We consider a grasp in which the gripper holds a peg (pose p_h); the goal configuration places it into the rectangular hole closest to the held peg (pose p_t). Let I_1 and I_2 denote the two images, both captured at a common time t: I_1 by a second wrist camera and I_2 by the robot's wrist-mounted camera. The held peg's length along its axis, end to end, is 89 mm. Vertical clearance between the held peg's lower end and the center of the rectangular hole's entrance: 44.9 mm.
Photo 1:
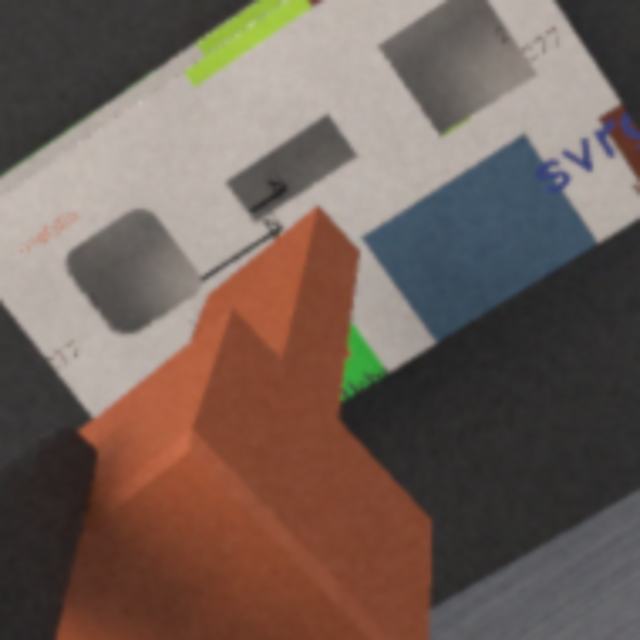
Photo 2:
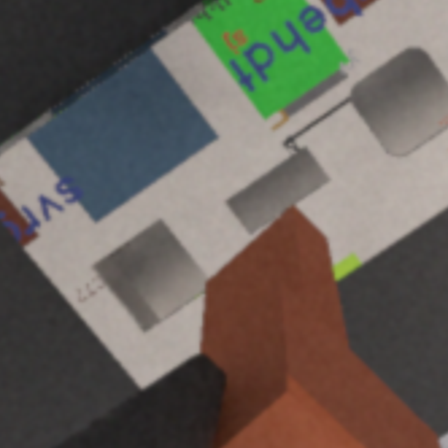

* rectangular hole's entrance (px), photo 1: (291, 169)
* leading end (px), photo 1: (283, 273)
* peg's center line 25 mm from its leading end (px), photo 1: (263, 345)
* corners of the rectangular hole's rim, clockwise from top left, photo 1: (223, 182), (328, 113), (359, 157), (255, 225)
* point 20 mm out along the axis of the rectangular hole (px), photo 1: (287, 206)
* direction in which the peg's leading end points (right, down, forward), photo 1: [0.10, -0.29, 0.95]
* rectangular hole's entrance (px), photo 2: (277, 190)
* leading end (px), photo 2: (266, 260)
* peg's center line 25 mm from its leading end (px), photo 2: (269, 316)
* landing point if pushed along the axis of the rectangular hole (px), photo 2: (276, 183)
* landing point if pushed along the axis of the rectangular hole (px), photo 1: (292, 179)

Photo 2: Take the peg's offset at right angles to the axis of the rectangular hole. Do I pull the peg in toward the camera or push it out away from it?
Push it out away from the camera, 2 mm.

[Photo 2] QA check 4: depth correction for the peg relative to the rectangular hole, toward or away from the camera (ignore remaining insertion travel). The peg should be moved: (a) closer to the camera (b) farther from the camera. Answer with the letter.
b

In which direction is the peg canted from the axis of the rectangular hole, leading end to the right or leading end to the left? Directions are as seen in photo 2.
left

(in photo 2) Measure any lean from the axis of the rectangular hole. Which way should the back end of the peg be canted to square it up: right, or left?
It should be canted left.

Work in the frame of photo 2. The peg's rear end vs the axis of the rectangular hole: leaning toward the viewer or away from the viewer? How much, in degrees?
1.0° toward

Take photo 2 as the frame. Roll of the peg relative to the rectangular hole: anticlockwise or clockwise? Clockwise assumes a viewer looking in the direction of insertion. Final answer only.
anticlockwise

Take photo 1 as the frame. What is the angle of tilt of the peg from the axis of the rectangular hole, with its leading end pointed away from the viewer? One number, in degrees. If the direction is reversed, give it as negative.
-0.9
